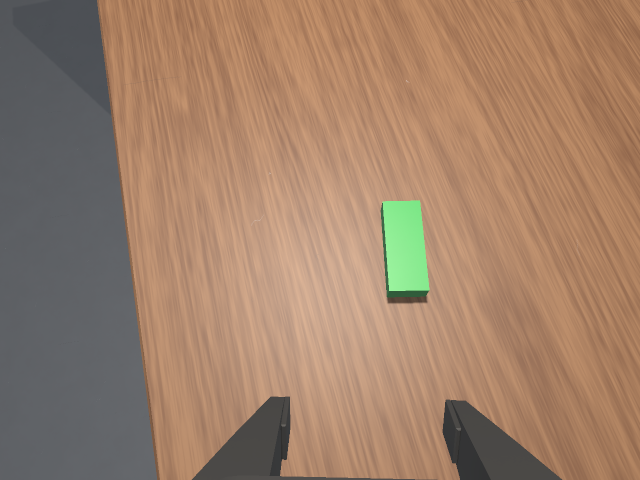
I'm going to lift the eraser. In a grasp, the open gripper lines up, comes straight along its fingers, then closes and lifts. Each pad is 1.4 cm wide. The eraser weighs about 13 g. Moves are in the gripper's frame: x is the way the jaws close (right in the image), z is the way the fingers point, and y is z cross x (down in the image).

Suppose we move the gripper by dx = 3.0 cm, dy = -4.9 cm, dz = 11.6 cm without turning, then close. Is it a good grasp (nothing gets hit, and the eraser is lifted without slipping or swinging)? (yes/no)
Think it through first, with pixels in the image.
Open fingertips: (360, 206) and (460, 207)
Their height above the table: 3.5 cm
Way in: clear.
Between the pads: nothing. They close 2.4 cm short of it.
Answer: no

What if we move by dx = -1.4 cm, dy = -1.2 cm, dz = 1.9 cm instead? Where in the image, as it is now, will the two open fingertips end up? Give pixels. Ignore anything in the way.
(258, 355) and (400, 358)

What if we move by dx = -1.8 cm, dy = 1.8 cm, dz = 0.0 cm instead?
(242, 452) and (391, 455)

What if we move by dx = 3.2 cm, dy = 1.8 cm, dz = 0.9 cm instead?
(375, 440) and (518, 443)

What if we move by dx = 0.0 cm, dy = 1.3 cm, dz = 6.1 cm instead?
(300, 357) and (414, 359)

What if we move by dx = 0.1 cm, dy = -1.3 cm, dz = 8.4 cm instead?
(305, 289) and (413, 290)

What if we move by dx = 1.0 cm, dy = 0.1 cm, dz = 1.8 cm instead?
(319, 387) and (459, 389)

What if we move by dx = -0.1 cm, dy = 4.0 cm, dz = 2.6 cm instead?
(293, 454) and (420, 457)

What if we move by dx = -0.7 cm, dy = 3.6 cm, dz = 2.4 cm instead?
(278, 449) and (407, 451)
